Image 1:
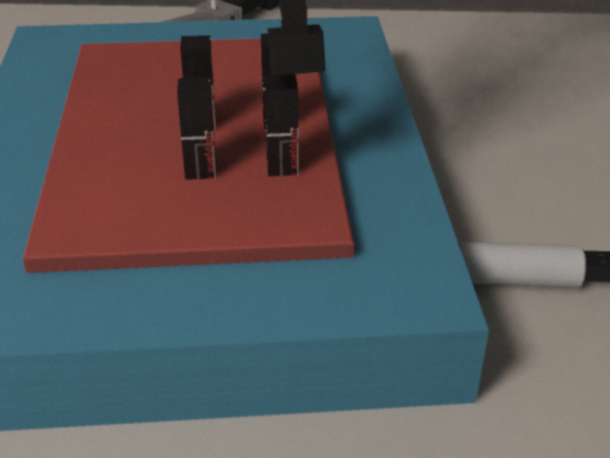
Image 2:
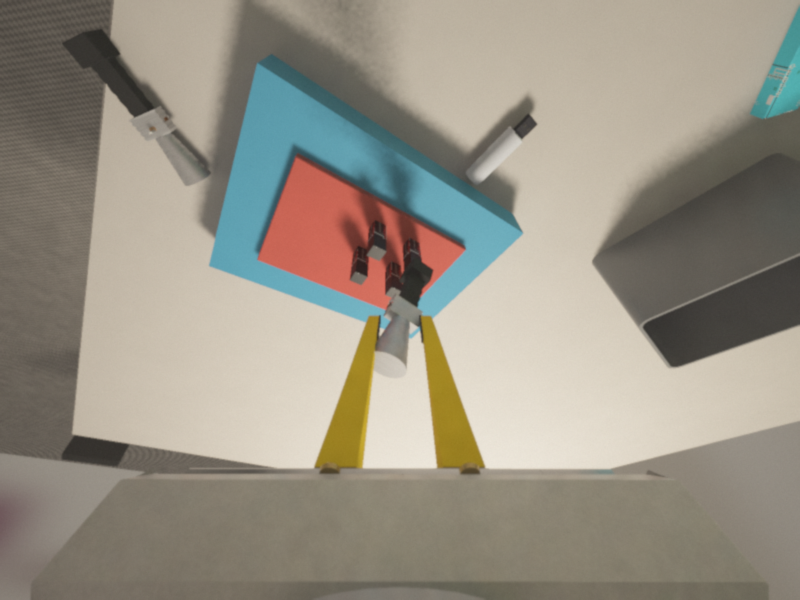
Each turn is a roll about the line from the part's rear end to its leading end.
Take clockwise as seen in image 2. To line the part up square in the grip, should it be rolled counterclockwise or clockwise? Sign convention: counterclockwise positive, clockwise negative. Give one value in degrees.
33

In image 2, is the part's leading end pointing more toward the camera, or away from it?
Away

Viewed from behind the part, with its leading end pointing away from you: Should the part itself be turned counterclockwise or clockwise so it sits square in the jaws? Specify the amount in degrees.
33° counterclockwise
